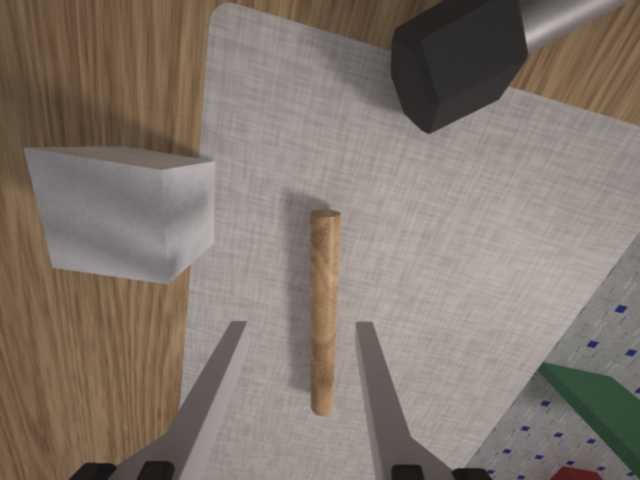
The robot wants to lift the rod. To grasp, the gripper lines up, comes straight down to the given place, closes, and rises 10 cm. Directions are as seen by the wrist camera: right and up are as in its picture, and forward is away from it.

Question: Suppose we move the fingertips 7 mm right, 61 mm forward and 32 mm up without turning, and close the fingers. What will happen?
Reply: It's held firmly, and lifts cleanly.

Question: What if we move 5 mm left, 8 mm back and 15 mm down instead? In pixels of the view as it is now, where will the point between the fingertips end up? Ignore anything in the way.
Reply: (288, 375)

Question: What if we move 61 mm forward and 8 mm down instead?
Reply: (308, 311)

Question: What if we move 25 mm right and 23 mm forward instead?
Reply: (352, 317)
